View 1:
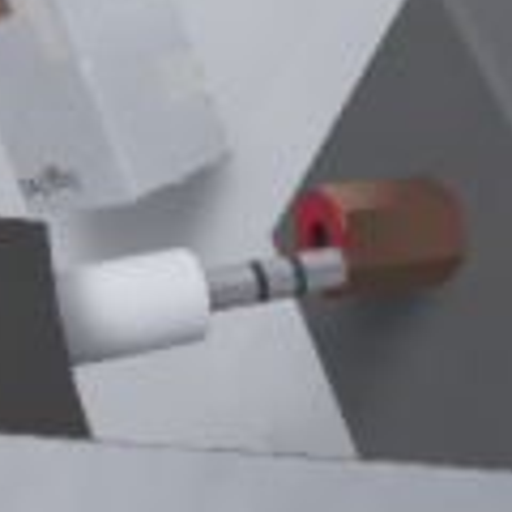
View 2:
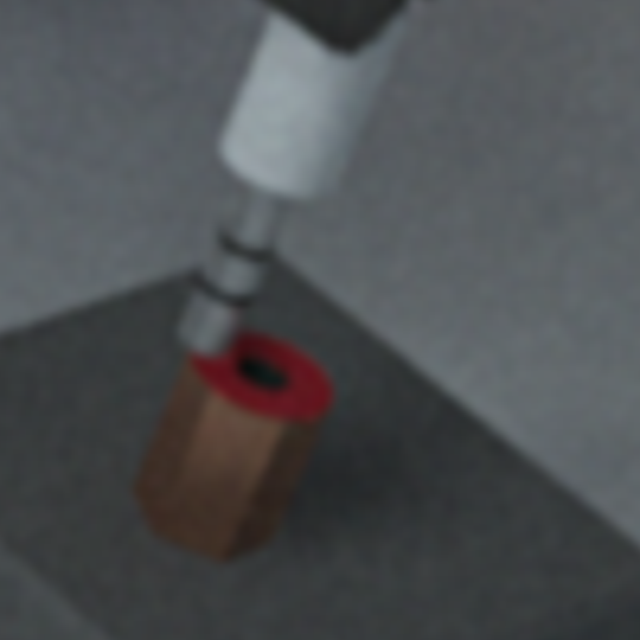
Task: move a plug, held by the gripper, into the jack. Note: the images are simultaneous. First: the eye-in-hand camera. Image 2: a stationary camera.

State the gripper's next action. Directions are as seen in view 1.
Swing the plug's tail end 3° toward the top of the picture, pivoting on its tip. Move the plug 2 mm toward the top of the picture and 4 mm to the far side. Then guide it straight in.
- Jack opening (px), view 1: (319, 242)
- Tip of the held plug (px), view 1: (341, 266)
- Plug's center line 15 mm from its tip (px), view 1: (179, 296)
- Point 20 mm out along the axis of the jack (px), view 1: (107, 267)
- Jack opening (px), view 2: (261, 374)
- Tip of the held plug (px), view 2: (202, 346)
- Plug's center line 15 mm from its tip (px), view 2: (283, 150)
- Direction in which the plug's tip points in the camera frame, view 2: [-0.26, 0.79, 0.56]
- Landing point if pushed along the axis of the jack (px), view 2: (201, 349)
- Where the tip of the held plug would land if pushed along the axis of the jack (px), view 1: (343, 265)
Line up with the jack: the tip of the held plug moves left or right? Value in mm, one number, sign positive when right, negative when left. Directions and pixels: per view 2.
4
